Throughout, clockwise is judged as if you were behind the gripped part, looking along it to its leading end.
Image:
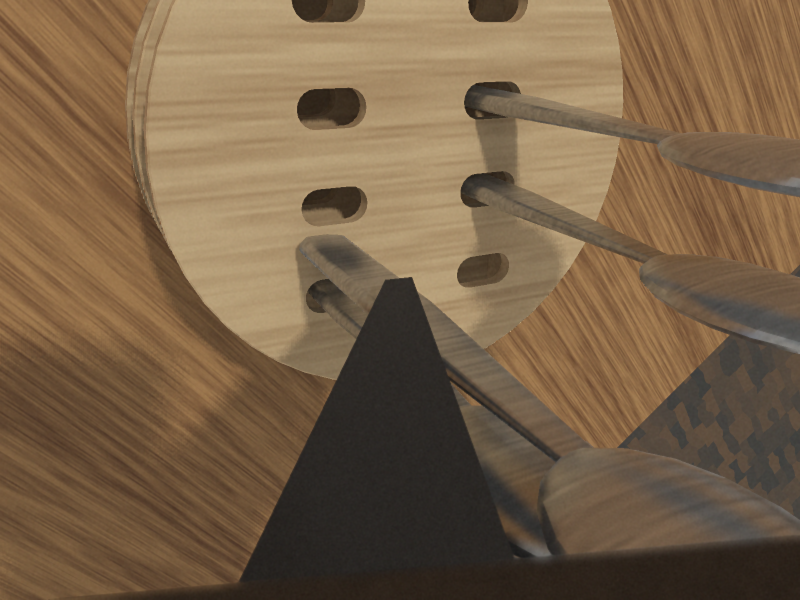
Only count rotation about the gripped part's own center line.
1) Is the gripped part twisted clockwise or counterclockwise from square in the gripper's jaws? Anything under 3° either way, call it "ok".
Clockwise

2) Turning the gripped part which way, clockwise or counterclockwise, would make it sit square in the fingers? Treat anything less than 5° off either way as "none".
Counterclockwise
